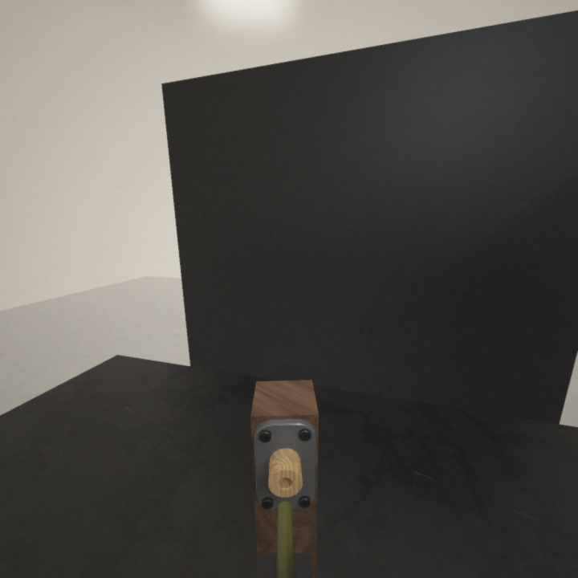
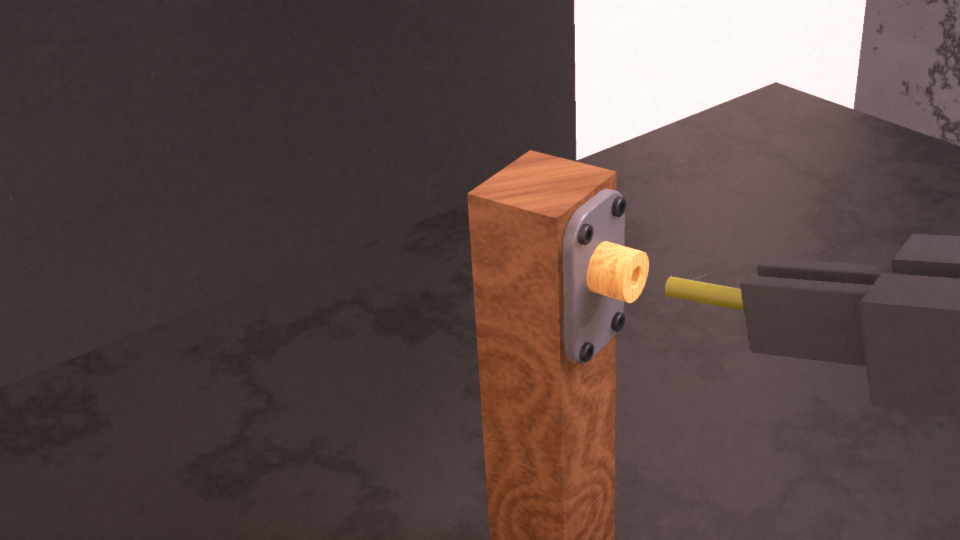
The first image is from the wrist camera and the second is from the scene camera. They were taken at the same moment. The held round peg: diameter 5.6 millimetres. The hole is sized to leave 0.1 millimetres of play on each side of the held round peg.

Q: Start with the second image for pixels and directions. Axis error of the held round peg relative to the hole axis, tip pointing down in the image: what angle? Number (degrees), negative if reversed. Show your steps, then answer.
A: Tip at (669, 286)
20 mm back along its center line: (736, 298)
If it were straight, that would be at (736, 306)
The difference has a component of 7.1 px up in the image
At about 3.73 px/mm, that's 7.1 / 3.73 = 1.9 mm
Its rear end leans asin(1.9 / 20) = 5° that way, so its tip points down in the image
Answer: 5
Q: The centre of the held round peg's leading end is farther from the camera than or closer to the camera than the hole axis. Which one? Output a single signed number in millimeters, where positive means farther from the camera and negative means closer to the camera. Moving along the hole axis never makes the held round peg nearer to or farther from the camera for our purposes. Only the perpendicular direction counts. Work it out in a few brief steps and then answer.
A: The second image: tip at (669, 286), hole at (636, 277)
The first image: tip at (284, 507), hole at (285, 483)
Let g be the gap along the axis, d the offset away from the second image's camera, and s the offset downward in the second image
s ≈ -0.2 mm
In the second image it looks 9.5 mm out along the axis: 0.92 g + 0.4 d = 9.5
In the first image it looks -0.5 mm across the axis (right is positive): 0.82 d - 0.57 s = -0.5
Solving: g = 10.7 mm, d = -0.7 mm
Answer: -0.7
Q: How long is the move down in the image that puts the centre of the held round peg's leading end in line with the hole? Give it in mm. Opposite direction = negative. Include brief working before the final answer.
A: Tip at (669, 286), hole at (636, 277)
Gap along the axis ≈ 10.7 mm
Pushed straight in, it lands at (635, 276)
Its miss has a component of 0.7 px up in the image
Scale that way ≈ 3.54 px/mm
Offset = 0.7 / 3.54 = 0.2 mm
Answer: 0.2
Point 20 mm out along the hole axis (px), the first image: (286, 533)
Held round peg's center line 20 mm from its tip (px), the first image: (285, 562)
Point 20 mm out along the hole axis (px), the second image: (700, 296)
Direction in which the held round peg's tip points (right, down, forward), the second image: [-0.81, -0.15, 0.57]
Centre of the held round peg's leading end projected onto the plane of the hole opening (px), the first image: (284, 482)
